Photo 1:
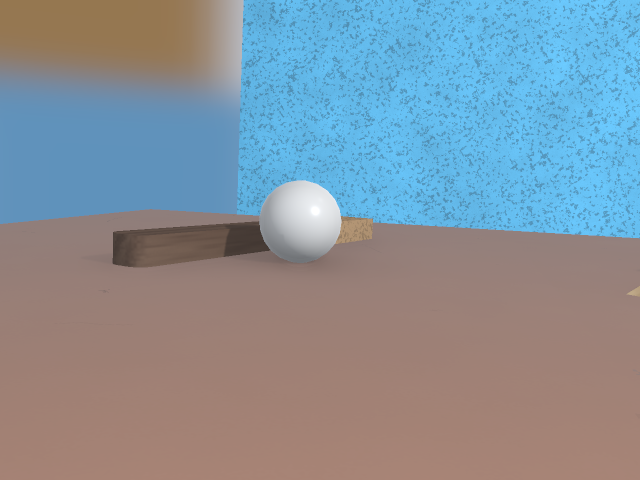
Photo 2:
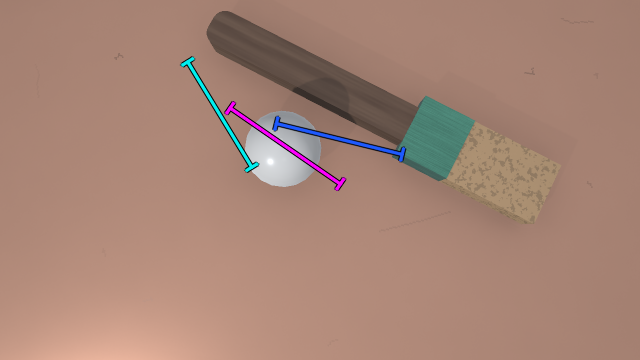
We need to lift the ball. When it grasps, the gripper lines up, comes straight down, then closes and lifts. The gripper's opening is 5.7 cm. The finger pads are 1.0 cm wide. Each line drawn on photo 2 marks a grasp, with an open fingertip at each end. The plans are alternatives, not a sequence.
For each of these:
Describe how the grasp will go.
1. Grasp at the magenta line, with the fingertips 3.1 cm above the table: It slips out of the fingers as they lift.
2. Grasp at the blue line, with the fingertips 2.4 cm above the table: A finger hits the ball on the way in.
